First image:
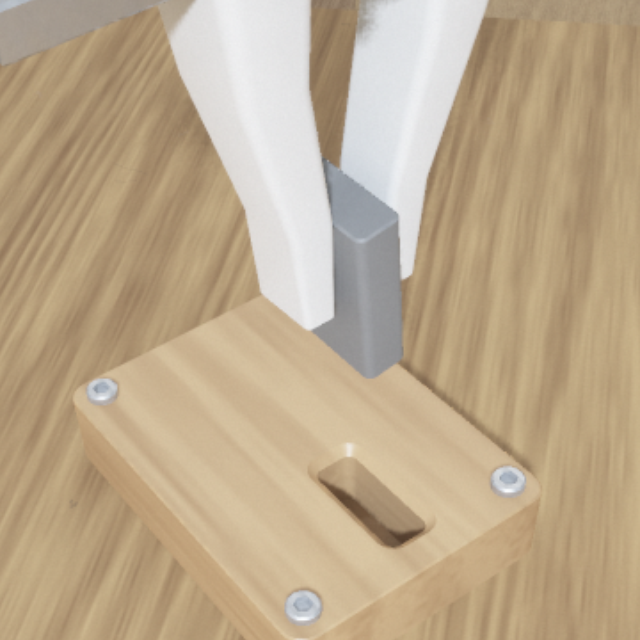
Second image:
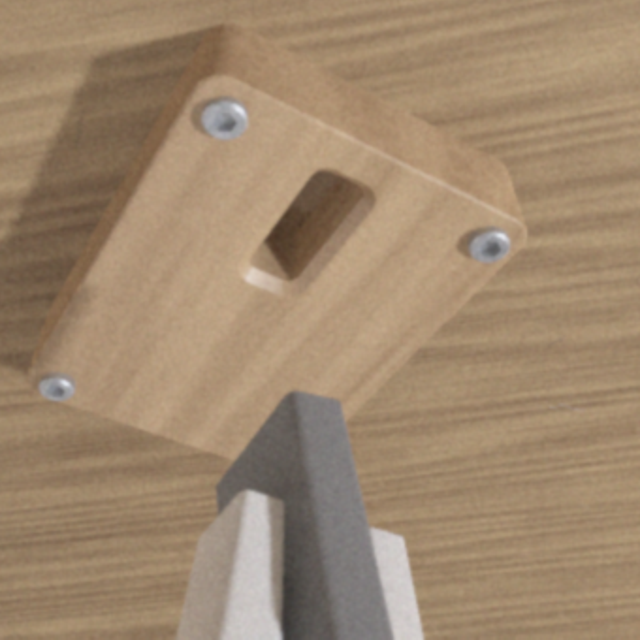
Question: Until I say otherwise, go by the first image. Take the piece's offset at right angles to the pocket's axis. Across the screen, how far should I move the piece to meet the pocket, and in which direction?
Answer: 4.8 mm to the right

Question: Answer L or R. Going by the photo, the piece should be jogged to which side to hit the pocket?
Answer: R

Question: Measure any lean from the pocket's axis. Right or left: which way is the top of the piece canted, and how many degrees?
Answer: Left, 3.5 degrees

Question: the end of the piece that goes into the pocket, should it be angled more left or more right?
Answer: left

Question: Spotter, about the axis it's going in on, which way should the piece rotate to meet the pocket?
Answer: Clockwise

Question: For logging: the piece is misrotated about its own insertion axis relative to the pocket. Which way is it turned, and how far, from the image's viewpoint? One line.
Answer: counterclockwise 1.7 degrees

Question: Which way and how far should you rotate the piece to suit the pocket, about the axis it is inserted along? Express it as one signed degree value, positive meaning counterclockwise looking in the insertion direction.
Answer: -1.7°

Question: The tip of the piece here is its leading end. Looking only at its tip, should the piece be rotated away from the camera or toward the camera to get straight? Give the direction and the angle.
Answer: Toward the camera, 7.9°

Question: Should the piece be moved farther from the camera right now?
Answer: No

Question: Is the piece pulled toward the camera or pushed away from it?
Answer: pushed
